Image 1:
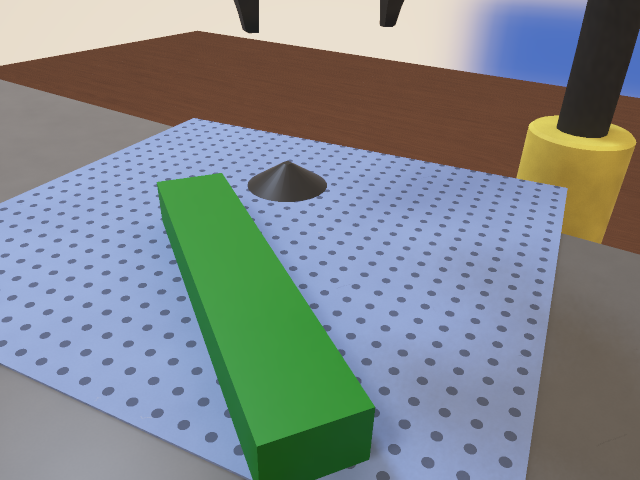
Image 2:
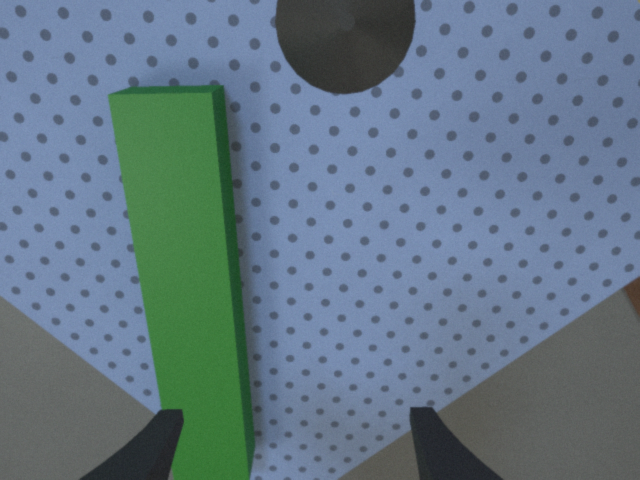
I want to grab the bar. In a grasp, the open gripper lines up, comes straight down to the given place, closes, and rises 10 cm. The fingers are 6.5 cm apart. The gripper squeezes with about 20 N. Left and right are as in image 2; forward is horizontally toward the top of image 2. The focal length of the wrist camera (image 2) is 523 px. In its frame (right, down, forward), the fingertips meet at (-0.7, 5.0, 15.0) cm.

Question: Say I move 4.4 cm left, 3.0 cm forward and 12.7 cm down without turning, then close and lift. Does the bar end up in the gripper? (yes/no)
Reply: no
